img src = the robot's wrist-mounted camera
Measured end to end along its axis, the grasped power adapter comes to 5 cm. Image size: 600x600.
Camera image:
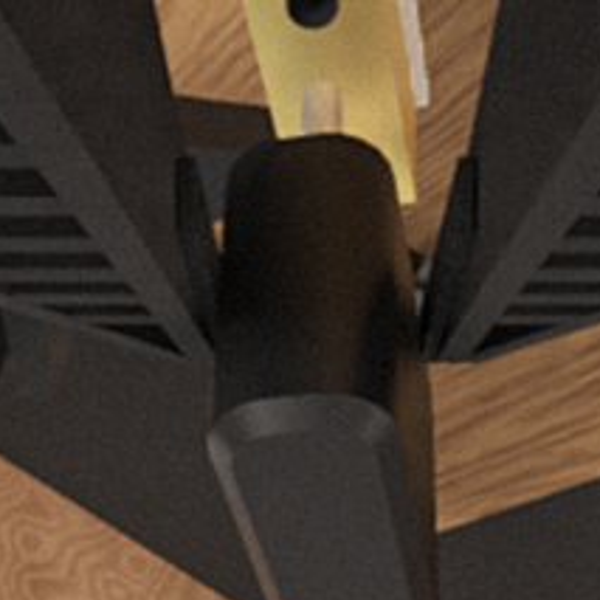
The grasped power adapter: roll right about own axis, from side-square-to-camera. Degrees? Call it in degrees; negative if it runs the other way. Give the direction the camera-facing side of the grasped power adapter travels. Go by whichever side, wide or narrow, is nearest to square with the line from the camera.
-10

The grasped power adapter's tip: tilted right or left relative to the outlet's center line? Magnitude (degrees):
left, 1°

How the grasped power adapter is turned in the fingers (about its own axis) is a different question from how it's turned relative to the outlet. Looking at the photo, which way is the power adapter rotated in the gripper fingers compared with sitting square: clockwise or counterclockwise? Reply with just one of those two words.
counterclockwise

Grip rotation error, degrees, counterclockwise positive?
+10°

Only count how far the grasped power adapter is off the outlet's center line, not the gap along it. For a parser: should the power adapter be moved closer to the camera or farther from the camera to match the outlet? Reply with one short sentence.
It should be moved closer to the camera.

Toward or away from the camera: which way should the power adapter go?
Toward the camera

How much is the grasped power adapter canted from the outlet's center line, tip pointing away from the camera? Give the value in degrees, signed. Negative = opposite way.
-2

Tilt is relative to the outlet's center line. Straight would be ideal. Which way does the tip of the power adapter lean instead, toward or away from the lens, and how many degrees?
Toward the lens, 2°

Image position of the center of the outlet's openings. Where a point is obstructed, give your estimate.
(330, 87)

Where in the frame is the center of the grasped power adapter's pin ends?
(339, 173)

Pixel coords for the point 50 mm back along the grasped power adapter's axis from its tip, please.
(335, 565)

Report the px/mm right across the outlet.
9.4

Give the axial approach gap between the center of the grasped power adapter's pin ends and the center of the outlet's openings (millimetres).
8.4 mm

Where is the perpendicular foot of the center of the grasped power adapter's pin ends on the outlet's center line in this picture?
(328, 137)

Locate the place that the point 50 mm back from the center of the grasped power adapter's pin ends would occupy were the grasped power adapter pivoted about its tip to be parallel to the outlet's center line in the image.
(326, 553)

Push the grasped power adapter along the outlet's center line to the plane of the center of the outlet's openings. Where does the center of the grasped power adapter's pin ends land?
(341, 122)

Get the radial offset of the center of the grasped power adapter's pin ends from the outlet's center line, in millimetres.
4.5 mm
